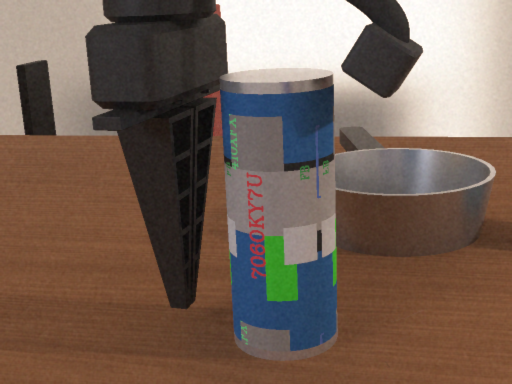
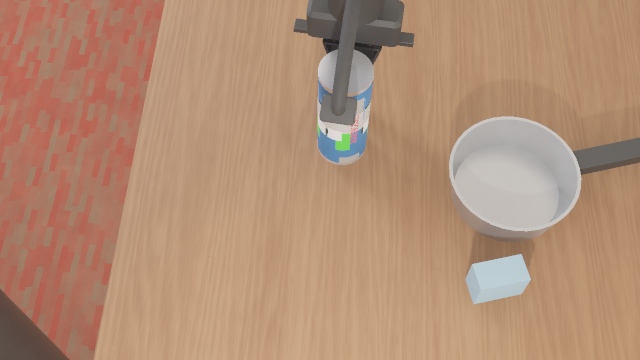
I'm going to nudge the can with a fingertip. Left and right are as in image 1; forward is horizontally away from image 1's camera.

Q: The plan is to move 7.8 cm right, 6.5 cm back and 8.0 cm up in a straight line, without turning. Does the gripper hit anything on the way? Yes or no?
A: Yes
